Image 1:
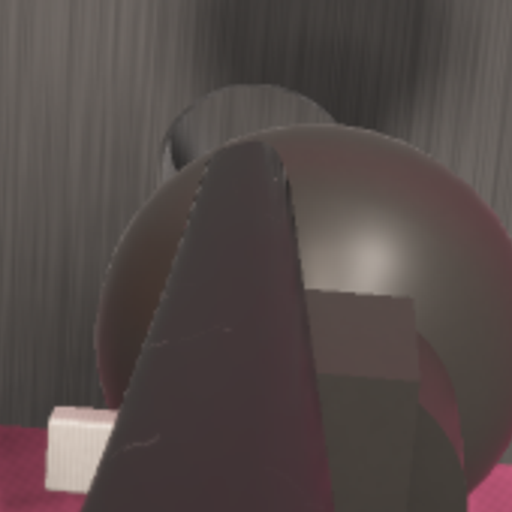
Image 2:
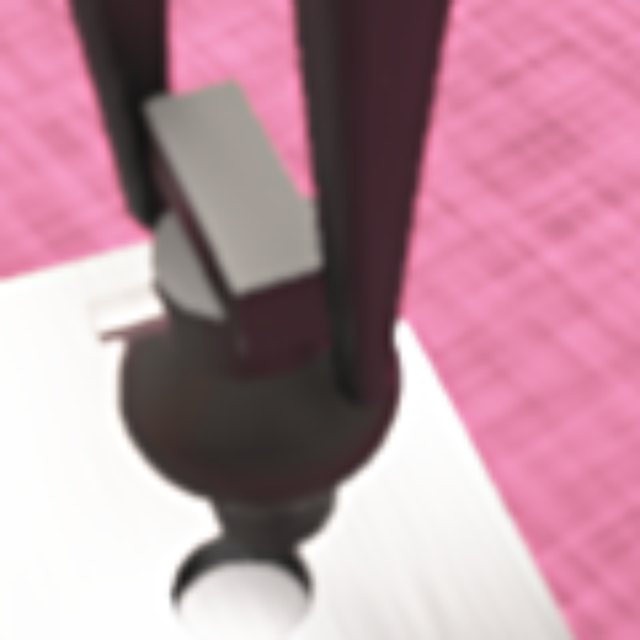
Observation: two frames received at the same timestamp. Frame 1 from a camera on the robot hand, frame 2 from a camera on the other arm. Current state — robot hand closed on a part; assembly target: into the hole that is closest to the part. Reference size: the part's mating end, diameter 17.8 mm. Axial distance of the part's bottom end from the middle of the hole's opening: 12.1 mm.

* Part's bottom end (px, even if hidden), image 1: (321, 208)
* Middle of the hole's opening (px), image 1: (255, 175)
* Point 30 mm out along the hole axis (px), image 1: (238, 332)
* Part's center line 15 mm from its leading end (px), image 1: (318, 283)
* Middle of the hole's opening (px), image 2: (241, 588)
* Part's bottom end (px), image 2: (274, 504)
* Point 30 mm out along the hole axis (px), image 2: (224, 451)
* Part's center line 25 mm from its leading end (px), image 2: (259, 377)
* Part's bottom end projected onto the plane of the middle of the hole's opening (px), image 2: (279, 556)
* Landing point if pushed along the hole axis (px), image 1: (322, 153)
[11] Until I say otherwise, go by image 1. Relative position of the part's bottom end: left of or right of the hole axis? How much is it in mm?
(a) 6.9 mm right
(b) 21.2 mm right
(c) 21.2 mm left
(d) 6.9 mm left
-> a
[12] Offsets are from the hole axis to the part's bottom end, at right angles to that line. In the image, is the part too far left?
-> No
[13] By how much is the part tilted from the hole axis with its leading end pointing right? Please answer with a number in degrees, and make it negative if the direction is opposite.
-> +1
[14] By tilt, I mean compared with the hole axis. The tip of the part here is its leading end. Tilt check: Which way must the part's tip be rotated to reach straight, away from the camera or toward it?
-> The tip must be rotated 2° toward the camera.
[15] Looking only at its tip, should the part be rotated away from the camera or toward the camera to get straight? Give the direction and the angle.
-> Toward the camera, 2°
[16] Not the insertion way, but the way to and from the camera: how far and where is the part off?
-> 3.0 mm too close to the camera
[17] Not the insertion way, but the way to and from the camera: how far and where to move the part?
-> 3.0 mm farther from the camera
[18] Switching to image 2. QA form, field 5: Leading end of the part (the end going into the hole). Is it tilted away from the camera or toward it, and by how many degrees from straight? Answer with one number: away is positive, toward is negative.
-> -2°
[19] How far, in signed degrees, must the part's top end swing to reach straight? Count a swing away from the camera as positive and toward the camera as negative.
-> -2°
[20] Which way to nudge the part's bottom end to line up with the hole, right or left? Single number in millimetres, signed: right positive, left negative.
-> -5.8
